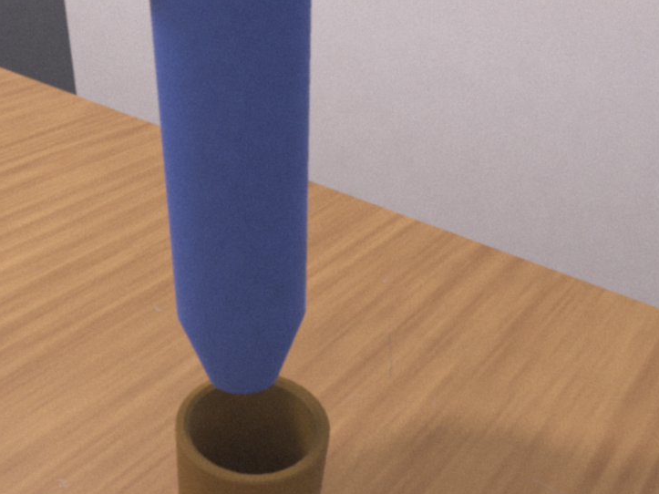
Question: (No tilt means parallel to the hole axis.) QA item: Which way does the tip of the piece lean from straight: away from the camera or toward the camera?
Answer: The tip leans 10.0° toward the camera.
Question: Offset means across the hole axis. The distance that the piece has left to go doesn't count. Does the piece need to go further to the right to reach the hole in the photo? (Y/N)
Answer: Y
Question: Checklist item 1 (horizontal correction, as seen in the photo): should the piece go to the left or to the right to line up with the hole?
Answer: Right
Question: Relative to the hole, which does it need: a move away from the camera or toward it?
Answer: toward
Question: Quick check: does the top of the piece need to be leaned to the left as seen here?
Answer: No.
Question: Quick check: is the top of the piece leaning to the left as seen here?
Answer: Yes.
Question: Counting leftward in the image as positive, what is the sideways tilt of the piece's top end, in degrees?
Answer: 3.9°
